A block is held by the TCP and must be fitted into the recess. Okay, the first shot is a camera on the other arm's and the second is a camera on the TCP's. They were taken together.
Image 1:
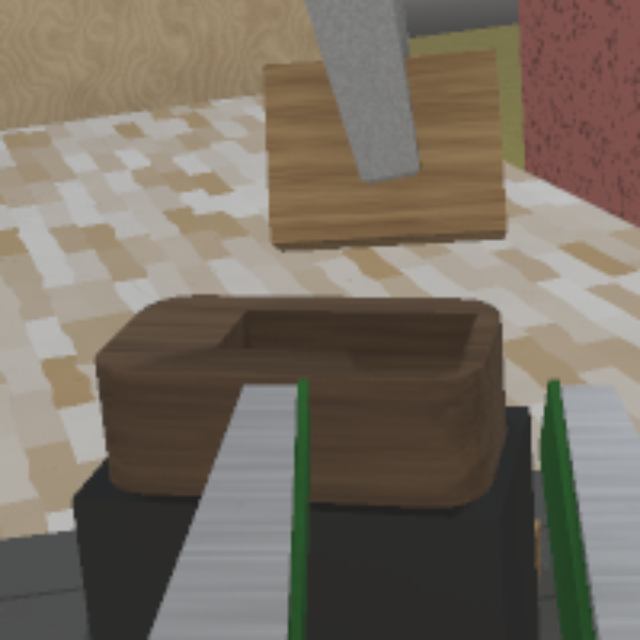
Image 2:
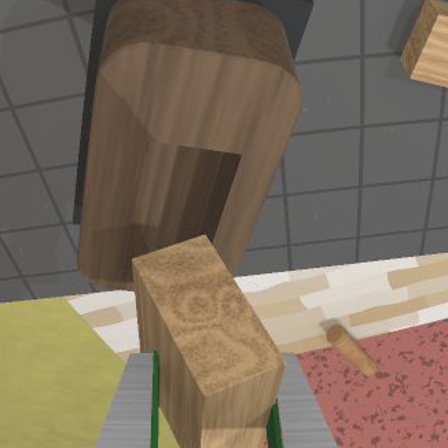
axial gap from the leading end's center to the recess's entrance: 19.2 mm
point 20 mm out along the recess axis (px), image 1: (341, 238)
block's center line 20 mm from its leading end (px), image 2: (205, 373)
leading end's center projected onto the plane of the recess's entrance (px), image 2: (170, 249)
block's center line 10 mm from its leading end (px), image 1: (387, 192)
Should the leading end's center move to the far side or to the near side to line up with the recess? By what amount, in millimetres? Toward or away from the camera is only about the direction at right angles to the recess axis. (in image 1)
1.8 mm to the far side
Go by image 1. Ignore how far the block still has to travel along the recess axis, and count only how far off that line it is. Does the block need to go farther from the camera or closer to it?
Farther from the camera, by 1.8 mm.
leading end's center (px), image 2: (170, 309)
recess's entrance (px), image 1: (348, 330)
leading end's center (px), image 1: (390, 241)
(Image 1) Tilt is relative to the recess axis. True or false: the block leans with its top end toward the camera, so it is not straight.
False
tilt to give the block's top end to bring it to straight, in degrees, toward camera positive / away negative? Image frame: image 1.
+24°
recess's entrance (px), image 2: (175, 224)
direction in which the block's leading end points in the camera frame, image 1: [0.05, 0.99, -0.14]
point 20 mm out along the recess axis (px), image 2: (174, 286)
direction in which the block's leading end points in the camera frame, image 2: [-0.41, -0.70, 0.58]
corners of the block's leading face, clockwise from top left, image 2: (131, 258), (205, 234), (199, 347), (141, 369)
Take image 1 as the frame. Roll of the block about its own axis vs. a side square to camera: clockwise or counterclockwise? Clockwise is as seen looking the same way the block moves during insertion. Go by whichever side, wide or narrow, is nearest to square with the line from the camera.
clockwise
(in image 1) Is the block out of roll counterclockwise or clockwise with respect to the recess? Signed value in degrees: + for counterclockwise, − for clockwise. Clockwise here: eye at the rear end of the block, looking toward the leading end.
10
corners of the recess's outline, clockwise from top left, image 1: (247, 309), (478, 313), (462, 353), (215, 347)
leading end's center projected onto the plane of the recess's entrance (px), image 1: (396, 330)
